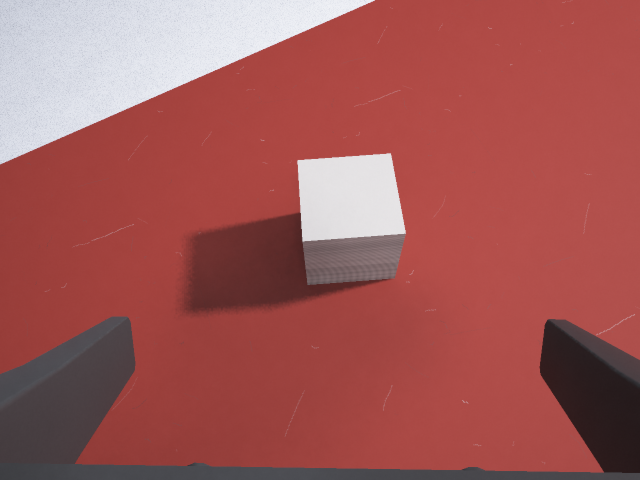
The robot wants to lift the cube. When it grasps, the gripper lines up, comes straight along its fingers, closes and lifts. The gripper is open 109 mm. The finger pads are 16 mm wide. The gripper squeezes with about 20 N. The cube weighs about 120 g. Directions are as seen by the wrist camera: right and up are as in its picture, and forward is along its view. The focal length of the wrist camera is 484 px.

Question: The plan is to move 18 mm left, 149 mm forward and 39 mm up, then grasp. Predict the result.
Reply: A finger hits the cube on the way in.

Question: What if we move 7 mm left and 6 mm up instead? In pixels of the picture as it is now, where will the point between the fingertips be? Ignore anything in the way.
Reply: [308, 322]

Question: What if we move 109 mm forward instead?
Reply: [328, 296]

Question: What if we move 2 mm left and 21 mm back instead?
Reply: [330, 364]

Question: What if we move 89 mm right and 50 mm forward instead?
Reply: [572, 315]
